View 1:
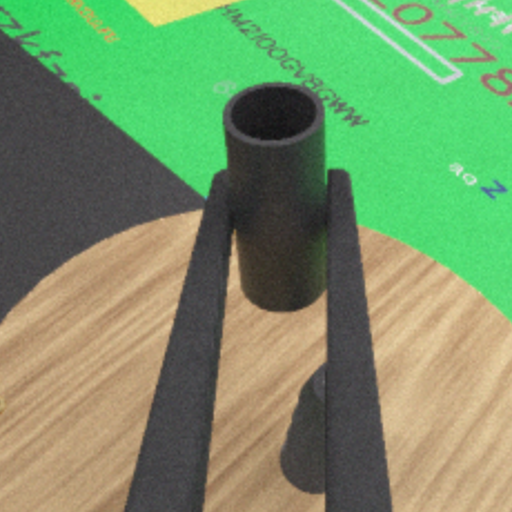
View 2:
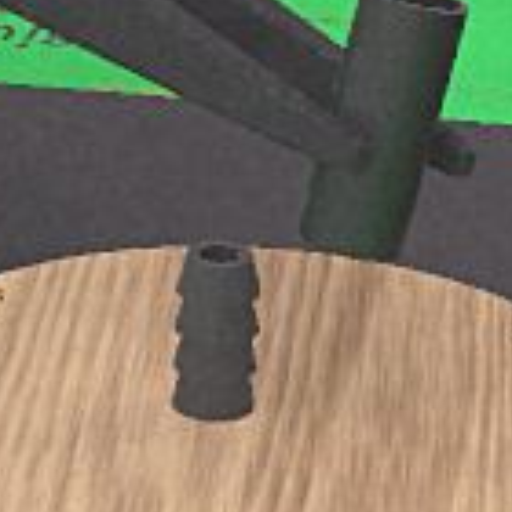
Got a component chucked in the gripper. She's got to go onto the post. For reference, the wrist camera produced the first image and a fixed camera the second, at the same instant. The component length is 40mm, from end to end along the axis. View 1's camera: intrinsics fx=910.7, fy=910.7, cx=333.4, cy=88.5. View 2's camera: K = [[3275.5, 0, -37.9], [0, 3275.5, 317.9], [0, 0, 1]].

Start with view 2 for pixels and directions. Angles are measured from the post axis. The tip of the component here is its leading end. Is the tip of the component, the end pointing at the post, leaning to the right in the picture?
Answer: No

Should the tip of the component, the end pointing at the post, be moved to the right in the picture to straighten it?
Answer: Yes

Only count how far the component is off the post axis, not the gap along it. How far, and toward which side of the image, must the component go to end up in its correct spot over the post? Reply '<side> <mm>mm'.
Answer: left 20mm

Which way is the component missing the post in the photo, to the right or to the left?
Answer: It's missing it to the right.

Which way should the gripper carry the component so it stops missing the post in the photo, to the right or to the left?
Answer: It should carry it to the left.

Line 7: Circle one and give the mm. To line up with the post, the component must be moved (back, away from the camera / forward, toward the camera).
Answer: Back, away from the camera, 7 mm

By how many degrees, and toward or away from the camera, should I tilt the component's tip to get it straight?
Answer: 6 degrees, away from the camera.

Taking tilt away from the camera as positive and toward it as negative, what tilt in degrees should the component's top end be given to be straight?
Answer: -6°
